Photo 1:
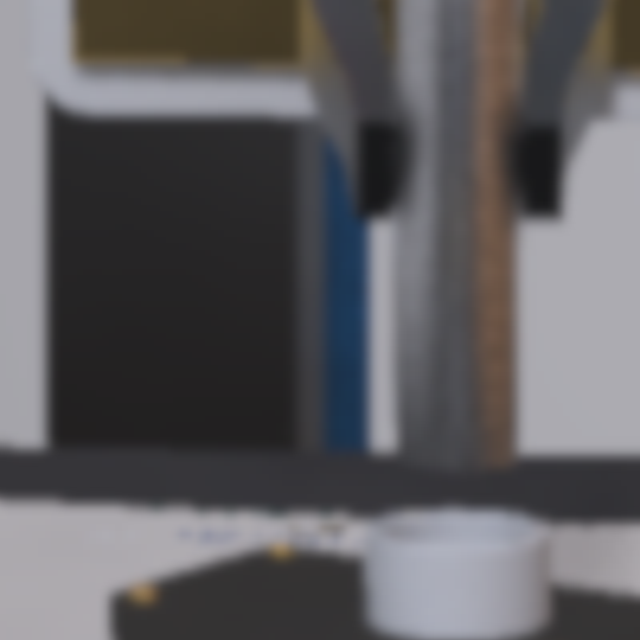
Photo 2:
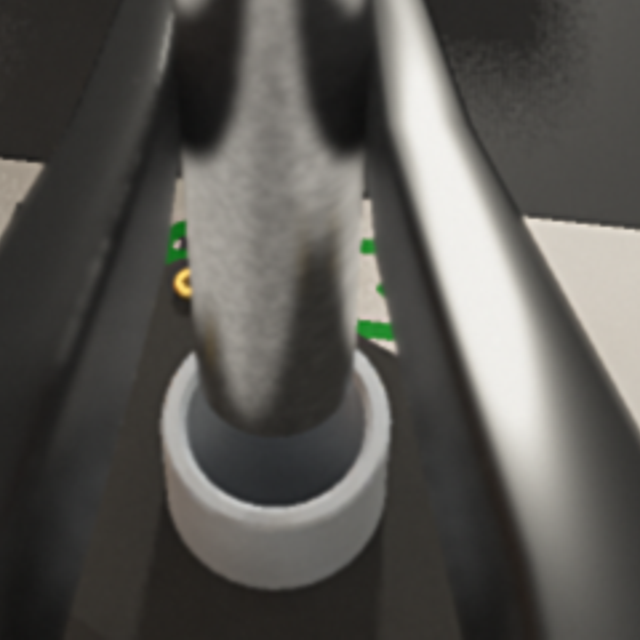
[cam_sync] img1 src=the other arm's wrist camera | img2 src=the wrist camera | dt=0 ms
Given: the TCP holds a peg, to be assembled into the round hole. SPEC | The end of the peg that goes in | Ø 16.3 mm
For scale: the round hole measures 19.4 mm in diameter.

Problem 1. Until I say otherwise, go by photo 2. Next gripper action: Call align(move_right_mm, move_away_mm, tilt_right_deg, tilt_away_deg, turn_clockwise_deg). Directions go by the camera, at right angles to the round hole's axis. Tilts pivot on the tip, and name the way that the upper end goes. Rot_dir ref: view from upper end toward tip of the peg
align(0.0, -0.1, 0, 0, 0)
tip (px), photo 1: (457, 458)
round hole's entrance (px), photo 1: (457, 528)
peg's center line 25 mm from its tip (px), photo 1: (457, 269)
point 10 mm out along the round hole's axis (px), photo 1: (457, 454)
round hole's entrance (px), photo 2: (275, 415)
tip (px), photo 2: (275, 363)
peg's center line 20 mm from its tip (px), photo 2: (274, 239)
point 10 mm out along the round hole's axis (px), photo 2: (275, 361)
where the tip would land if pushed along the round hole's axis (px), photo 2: (276, 414)
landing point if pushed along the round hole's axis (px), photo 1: (457, 528)
